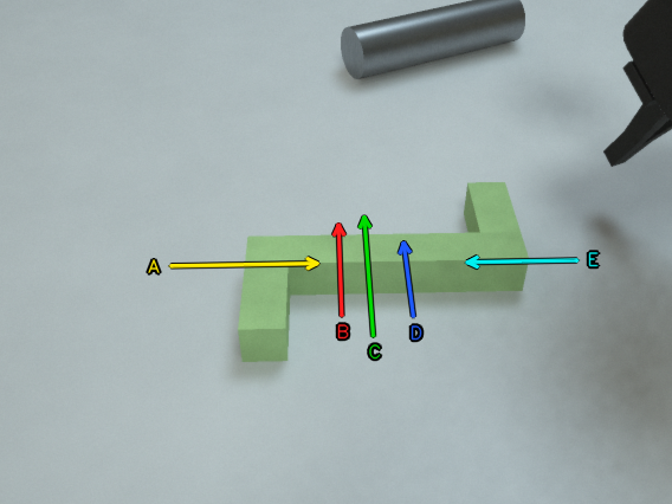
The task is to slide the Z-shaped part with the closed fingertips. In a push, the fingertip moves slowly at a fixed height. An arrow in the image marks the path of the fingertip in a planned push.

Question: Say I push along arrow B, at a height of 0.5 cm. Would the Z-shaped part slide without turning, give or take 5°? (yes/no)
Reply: no
